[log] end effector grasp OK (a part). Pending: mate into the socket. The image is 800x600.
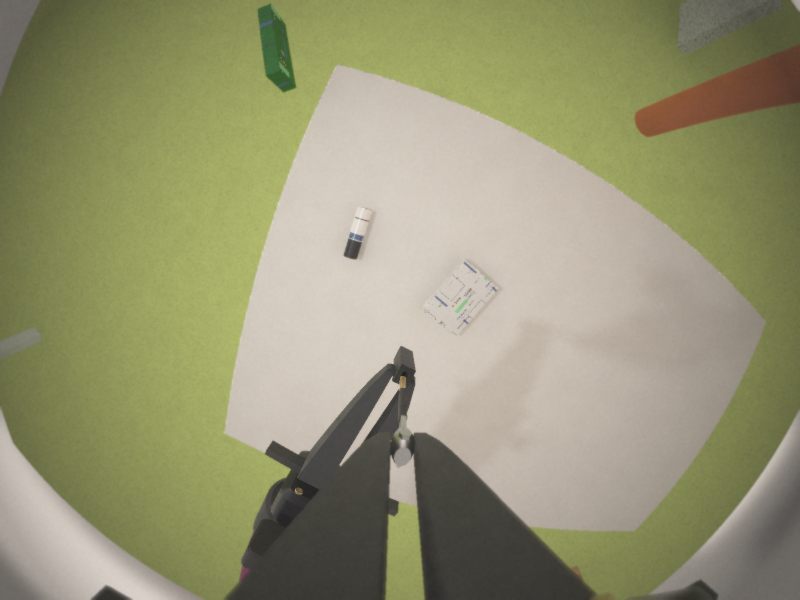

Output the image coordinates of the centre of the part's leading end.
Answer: [402, 379]
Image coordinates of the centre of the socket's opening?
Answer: [404, 376]
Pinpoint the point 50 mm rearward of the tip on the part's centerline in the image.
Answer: [402, 441]
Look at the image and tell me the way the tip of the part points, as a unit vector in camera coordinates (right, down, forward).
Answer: [0.01, -0.21, 0.98]
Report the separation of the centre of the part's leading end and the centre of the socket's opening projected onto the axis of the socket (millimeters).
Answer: 0.4 mm
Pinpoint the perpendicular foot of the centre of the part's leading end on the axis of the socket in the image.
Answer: [404, 376]
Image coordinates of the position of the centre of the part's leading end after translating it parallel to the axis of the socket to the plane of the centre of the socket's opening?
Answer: [402, 379]
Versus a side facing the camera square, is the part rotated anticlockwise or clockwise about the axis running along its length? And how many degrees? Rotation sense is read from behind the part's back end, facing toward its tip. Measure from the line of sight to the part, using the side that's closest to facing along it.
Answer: Can't tell exactly from this view: probably between 31° clockwise and 1° clockwise. A closer look or another angle would help.
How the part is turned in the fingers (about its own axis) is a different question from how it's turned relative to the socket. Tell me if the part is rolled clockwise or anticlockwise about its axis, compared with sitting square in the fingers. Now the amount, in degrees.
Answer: Hard to tell from this view: somewhere between 27° clockwise and 3° anticlockwise. I'd look again from closer, or from another side.
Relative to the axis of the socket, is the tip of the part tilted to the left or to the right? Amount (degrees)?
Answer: right, 1°
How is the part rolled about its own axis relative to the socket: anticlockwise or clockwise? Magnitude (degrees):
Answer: Unclear from this view: somewhere between 10° anticlockwise and 39° anticlockwise. I'd look again from closer, or from another side.
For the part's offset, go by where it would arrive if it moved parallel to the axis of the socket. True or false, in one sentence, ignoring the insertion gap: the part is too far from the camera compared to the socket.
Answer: True, it is too far from the camera.
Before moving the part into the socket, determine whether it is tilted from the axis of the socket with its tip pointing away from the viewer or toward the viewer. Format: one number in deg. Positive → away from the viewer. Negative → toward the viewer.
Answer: -8
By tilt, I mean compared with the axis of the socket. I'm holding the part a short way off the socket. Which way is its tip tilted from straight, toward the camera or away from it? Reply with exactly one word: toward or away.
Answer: toward
